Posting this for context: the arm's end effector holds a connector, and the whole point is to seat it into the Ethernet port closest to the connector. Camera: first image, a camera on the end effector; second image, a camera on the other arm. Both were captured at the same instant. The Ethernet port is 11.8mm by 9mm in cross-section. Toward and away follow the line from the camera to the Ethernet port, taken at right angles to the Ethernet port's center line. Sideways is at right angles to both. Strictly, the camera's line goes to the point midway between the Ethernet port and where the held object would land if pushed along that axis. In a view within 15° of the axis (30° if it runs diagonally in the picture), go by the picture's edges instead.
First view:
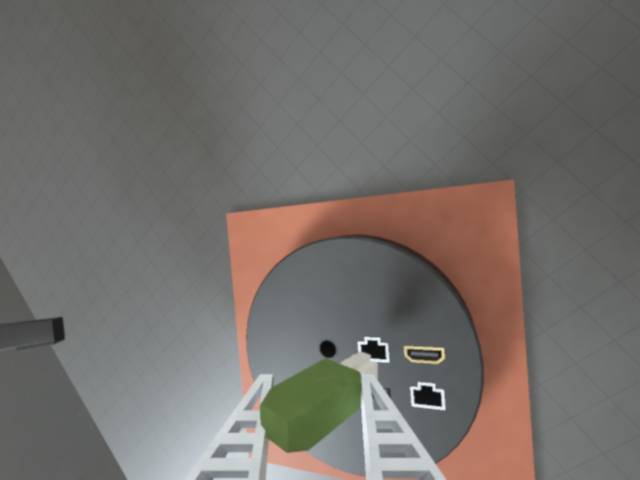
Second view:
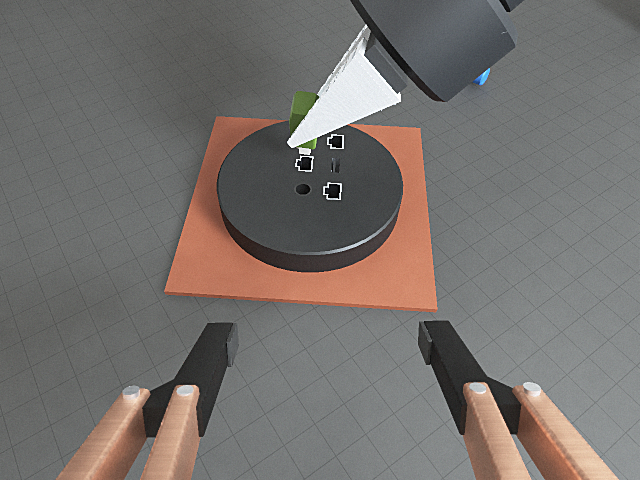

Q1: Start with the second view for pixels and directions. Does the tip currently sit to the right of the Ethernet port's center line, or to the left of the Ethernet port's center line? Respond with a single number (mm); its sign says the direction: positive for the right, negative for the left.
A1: 0
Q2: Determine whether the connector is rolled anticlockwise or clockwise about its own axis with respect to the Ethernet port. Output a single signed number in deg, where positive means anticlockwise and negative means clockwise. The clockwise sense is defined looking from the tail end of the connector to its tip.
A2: -5
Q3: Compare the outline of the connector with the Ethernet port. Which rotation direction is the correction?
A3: Counterclockwise
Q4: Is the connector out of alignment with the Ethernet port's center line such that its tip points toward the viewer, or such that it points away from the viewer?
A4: Away
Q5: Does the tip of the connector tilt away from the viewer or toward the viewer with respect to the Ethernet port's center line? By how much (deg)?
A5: Away, 22 degrees
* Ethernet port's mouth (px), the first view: [373, 351]
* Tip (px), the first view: [365, 366]
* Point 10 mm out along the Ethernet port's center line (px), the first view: [368, 361]
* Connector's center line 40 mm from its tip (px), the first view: [293, 414]
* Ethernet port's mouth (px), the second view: [305, 163]
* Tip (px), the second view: [306, 145]
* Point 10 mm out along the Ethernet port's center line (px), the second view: [305, 151]
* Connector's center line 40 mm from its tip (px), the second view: [304, 111]
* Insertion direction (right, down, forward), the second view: [-0.02, 0.60, 0.80]
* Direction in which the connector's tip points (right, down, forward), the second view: [-0.01, 0.26, 0.97]
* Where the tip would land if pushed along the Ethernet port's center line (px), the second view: [306, 163]
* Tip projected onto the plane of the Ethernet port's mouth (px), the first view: [373, 352]
